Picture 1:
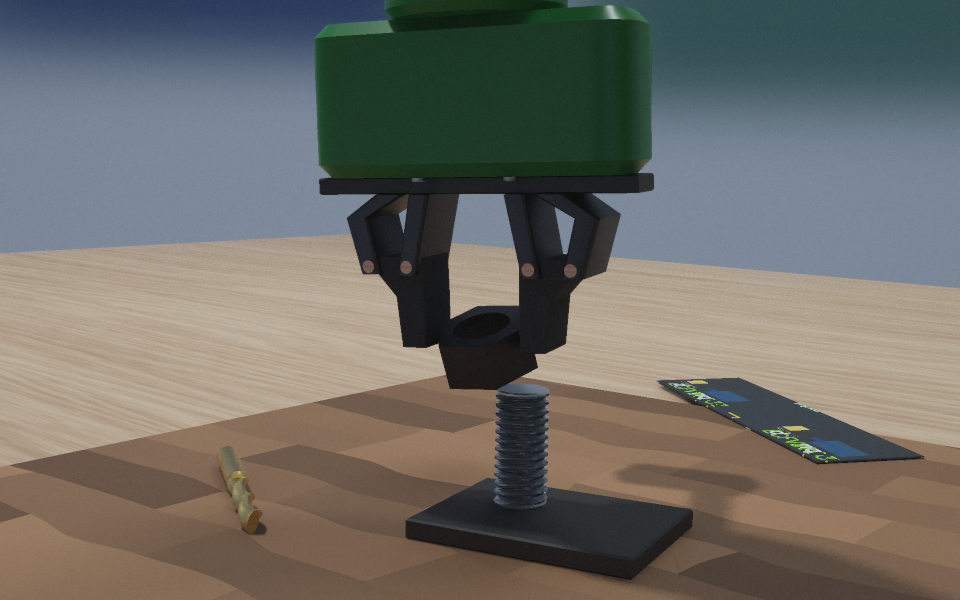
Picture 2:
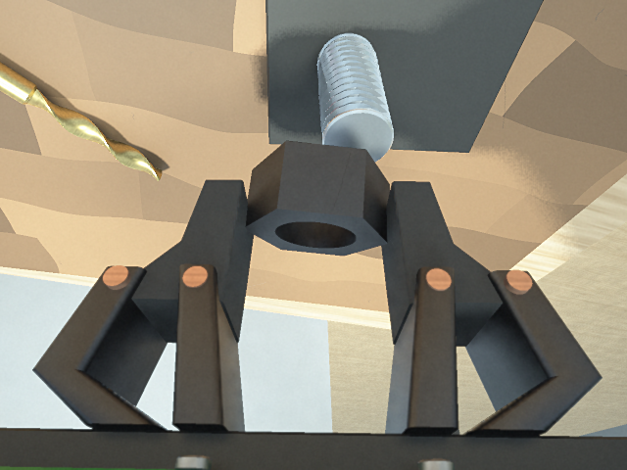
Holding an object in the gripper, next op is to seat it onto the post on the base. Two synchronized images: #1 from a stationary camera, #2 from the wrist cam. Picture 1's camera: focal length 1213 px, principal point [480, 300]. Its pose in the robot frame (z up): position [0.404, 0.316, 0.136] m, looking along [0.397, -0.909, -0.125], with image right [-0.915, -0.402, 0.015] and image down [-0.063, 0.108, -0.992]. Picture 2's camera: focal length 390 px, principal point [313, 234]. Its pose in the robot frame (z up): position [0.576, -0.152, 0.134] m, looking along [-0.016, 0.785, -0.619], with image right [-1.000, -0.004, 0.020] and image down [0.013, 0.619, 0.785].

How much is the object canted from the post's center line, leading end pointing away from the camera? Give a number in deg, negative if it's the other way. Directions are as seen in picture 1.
+16
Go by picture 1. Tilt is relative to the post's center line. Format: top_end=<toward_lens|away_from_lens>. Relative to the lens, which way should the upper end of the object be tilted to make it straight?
top_end=away_from_lens
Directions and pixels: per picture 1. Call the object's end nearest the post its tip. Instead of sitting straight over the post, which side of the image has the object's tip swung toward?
Right
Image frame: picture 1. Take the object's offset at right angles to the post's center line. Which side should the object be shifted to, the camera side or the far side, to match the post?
The far side, 1.0 mm.
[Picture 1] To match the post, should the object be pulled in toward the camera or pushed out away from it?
Pushed out
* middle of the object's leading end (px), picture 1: [491, 367]
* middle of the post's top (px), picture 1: [522, 388]
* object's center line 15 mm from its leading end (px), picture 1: [482, 330]
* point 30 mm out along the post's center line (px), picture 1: [524, 306]
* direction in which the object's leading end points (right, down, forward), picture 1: [0.22, 0.90, 0.38]
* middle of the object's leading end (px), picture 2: [321, 176]
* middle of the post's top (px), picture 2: [358, 141]
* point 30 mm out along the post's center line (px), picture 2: [370, 228]
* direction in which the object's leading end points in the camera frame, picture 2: [0.09, -0.95, 0.31]
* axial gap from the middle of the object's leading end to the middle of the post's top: 7.6 mm
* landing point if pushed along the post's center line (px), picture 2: [320, 157]
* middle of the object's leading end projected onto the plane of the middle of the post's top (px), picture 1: [491, 388]
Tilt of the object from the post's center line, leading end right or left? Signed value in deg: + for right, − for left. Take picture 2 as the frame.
+9
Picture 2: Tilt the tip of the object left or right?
Left
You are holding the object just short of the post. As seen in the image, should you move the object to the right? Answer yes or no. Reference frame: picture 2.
Yes
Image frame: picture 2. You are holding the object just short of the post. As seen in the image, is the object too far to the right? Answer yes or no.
No
